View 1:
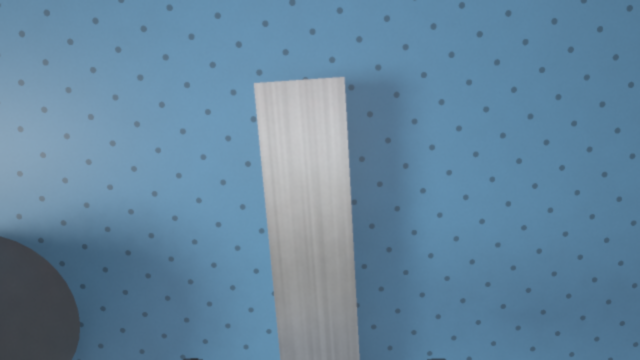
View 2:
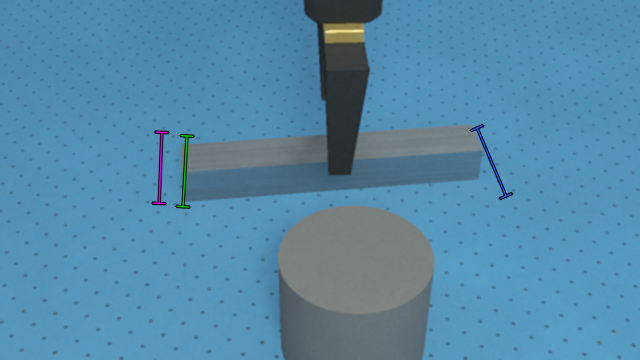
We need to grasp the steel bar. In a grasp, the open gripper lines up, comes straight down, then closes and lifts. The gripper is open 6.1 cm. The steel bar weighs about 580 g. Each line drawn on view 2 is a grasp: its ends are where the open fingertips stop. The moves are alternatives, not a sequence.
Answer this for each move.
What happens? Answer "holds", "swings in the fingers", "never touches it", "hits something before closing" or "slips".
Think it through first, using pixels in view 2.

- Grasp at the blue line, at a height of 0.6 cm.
Open fingertips: [477, 128] and [505, 196]
Way in: clear.
Between the pads: nothing. They close 0.3 cm to the side of it.
Answer: never touches it

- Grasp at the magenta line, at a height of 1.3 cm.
Open fingertips: [161, 132] and [159, 203]
Way in: clear.
Between the pads: nothing. They close 0.6 cm to the side of it.
Answer: never touches it
